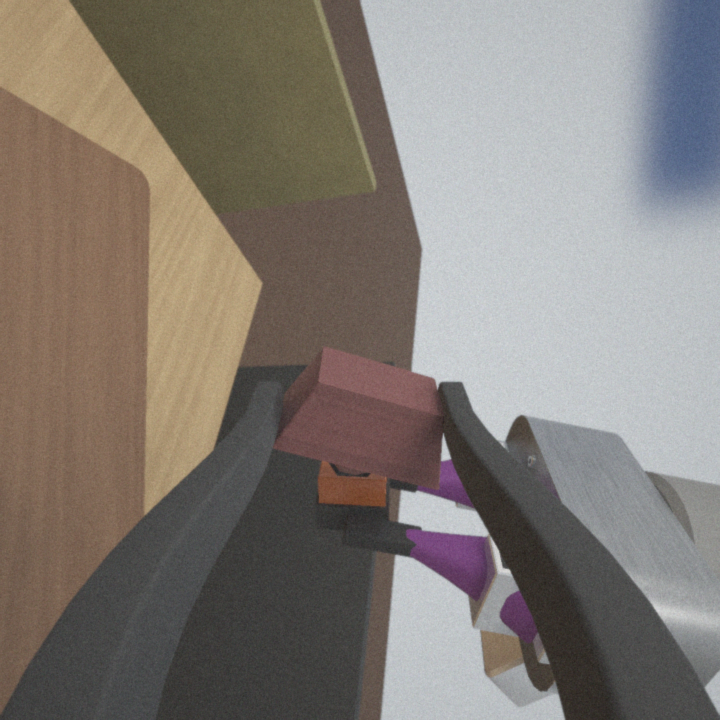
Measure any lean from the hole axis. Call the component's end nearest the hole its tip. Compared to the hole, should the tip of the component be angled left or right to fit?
Right.

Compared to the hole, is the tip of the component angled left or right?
Left.

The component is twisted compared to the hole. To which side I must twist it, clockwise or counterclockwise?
Clockwise

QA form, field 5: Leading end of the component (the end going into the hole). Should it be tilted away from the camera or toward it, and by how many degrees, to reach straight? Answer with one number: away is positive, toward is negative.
-3°

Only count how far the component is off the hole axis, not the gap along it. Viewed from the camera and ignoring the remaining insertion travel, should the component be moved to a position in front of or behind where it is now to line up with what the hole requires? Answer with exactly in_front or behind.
behind

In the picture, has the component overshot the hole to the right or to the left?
It has overshot to the left.

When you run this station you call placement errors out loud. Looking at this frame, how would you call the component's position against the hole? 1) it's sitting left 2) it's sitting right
1

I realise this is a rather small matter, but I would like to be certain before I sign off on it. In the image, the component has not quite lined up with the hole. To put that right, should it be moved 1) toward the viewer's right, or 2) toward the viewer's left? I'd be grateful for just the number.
1
